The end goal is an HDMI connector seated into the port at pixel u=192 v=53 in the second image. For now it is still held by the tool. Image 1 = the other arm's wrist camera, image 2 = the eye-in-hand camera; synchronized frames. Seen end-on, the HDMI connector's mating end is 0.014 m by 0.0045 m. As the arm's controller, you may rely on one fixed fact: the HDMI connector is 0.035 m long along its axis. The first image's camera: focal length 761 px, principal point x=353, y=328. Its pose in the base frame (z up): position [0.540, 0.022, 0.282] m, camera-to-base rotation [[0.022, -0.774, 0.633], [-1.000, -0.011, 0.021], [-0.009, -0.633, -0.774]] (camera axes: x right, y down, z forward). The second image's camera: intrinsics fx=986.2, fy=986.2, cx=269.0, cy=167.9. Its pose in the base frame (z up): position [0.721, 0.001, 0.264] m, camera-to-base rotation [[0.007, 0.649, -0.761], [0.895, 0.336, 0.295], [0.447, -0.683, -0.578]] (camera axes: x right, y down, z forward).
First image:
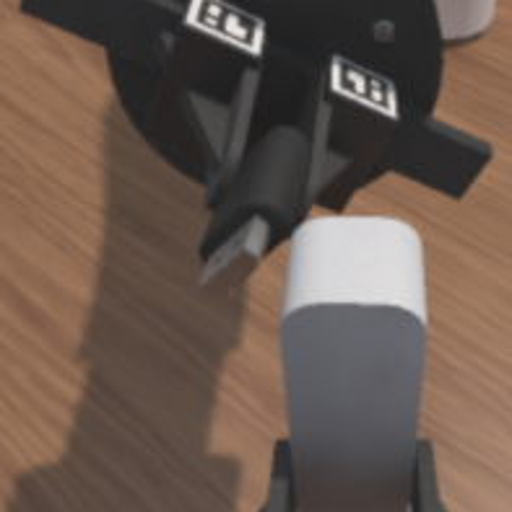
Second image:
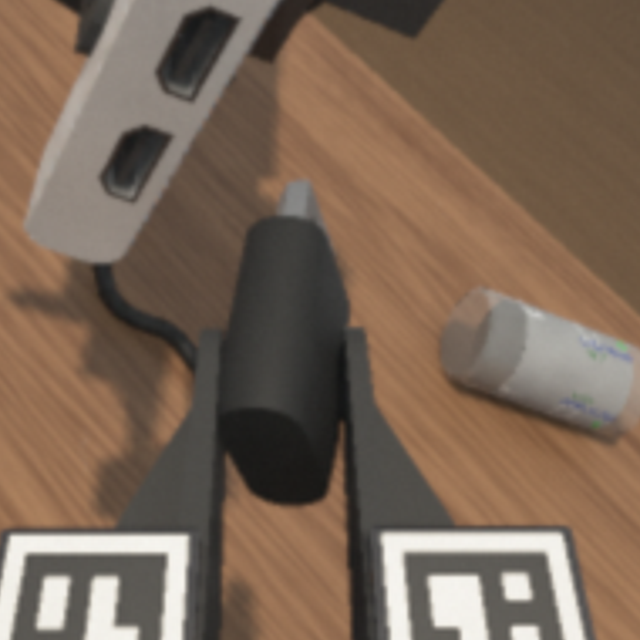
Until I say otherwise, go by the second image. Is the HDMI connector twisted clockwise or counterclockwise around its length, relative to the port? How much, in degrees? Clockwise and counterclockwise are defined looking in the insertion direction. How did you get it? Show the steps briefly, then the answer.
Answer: Across its tip, its midline runs from x=290, y=221 to x=323, y=217
Matched to the port, that would run from x=291, y=212 to x=321, y=226
So it's rolled about 42° counterclockwise
Final answer: 42° counterclockwise
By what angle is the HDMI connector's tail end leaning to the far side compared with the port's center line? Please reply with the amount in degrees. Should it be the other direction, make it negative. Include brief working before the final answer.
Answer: Tip at x=306, y=219
30 mm back along its center line: x=279, y=416
If it were straight, that would be at x=306, y=424
The difference has a component of 5.2 px to the near side
At about 4.98 px/mm, that's 5.2 / 4.98 = 1.0 mm
Its tail end leans asin(1.0 / 30) = 2° that way, so its tip points to the far side
Final answer: -2
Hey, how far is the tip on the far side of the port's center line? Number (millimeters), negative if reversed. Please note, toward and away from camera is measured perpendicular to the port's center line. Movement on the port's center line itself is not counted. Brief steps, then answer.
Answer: The second image: tip at x=306, y=219, port at x=192, y=53
The first image: tip at x=230, y=276, port at x=341, y=341
Let g be the gap along the axis, d the offset away from the second image's camera, and s the offset to the right in the second image
s ≈ 16.4 mm
In the second image it looks 19.1 mm out along the axis: 0.62 g + 0.78 d - 0.08 s = 19.1
In the first image it looks 10.3 mm out along the axis: 0.73 g - 0.64 d + 0.23 s = 10.3
Solving: g = 18.8 mm, d = 11.2 mm
Final answer: 11.2
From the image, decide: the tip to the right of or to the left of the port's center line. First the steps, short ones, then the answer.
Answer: Tip at x=306, y=219, port at x=192, y=53
Gap along the axis ≈ 18.6 mm
Pushed straight in, it lands at x=306, y=123
Its miss has a component of 118.3 px right
Scale that way ≈ 7.19 px/mm
Offset = 118.3 / 7.19 = 16.5 mm
Final answer: Right
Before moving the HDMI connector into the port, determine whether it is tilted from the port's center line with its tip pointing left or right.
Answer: Right
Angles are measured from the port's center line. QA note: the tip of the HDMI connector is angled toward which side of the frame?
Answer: Right
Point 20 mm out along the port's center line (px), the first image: x=345, y=253
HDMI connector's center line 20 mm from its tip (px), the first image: x=256, y=206
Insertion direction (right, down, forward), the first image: [-0.02, 0.72, -0.69]
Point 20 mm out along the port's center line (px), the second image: x=178, y=155
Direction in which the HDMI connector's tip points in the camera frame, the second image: [0.13, -0.67, 0.74]
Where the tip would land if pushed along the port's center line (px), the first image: x=214, y=357
